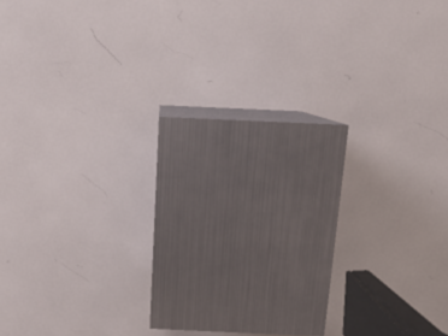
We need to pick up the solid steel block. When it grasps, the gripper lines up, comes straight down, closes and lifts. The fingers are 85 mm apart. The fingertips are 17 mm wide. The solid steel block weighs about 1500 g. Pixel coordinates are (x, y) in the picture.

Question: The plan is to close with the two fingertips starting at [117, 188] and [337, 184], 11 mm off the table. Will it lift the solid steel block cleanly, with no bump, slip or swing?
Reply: Yes.
